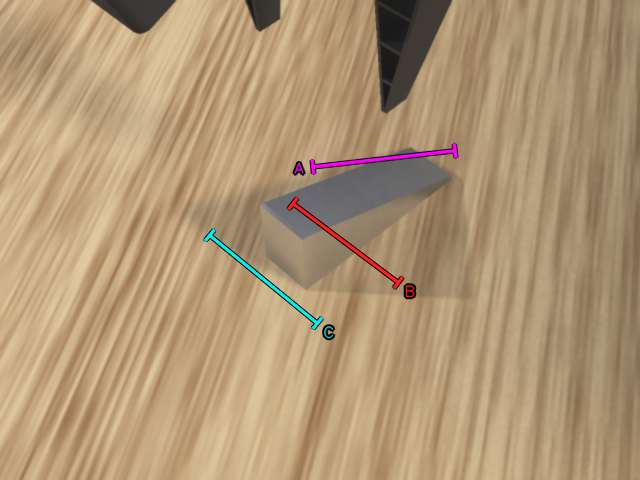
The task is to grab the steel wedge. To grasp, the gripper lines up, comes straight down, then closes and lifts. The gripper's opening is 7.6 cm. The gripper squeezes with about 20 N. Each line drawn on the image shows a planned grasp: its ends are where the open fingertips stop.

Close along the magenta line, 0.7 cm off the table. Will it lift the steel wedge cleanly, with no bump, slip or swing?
No.
